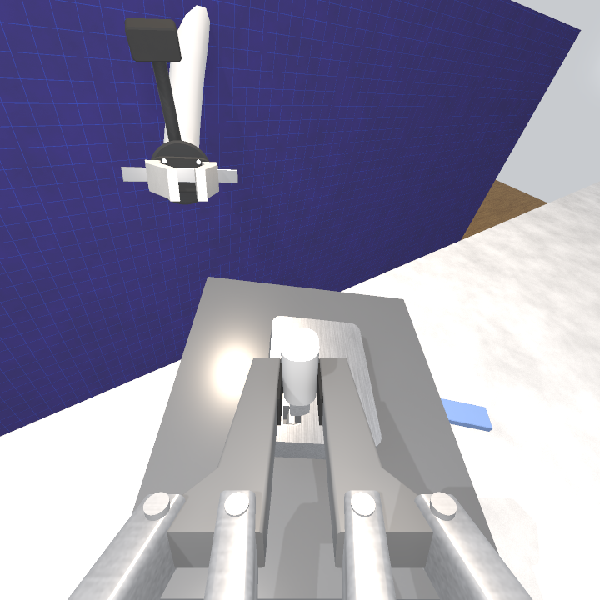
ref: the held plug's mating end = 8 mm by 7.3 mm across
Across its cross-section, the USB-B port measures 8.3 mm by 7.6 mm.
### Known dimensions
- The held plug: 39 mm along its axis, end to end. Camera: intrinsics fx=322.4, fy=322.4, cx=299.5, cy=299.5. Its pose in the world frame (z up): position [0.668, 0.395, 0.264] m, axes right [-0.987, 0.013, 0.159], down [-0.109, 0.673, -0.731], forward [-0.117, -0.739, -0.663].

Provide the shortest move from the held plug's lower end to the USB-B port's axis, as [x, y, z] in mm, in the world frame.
[0.9, -3.9, 0.0]
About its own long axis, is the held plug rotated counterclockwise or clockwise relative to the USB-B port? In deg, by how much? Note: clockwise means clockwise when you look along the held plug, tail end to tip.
1° clockwise
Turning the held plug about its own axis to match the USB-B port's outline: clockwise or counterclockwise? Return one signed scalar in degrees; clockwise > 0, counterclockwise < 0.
-1
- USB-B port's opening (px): [292, 415]
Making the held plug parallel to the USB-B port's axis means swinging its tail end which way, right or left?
right
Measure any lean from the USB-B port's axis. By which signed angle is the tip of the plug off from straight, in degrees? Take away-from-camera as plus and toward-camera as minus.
+4°
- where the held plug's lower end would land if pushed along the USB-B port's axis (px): [294, 424]
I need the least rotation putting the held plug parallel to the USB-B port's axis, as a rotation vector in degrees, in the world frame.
[2, -9, 0]
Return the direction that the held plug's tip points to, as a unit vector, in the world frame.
[-0.16, -0.03, -0.99]
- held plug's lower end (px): [299, 406]
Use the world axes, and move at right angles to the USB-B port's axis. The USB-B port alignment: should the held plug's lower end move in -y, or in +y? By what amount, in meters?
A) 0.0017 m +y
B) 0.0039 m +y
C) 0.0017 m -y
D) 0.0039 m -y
D
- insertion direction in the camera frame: [-0.16, 0.73, 0.66]
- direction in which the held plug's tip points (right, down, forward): [0.00, 0.72, 0.70]
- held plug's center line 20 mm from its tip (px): [299, 377]
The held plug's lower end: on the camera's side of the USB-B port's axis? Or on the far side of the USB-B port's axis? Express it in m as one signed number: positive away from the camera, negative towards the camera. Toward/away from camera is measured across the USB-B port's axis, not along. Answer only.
-0.0035
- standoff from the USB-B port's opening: 0.0146 m
